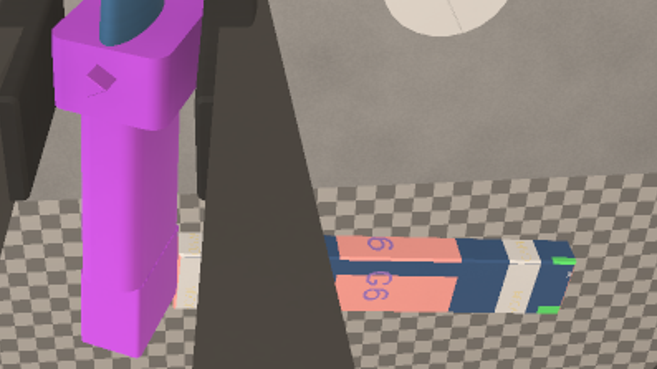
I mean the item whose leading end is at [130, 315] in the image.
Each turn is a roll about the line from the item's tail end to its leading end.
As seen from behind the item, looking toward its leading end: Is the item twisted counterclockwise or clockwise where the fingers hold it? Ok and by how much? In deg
clockwise, 18°
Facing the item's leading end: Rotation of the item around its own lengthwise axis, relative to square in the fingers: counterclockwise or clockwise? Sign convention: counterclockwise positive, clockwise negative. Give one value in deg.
18
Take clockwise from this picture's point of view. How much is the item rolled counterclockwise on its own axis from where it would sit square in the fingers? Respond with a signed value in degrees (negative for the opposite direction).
-18
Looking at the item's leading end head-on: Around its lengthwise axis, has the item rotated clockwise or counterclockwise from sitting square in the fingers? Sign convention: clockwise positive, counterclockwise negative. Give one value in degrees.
-18
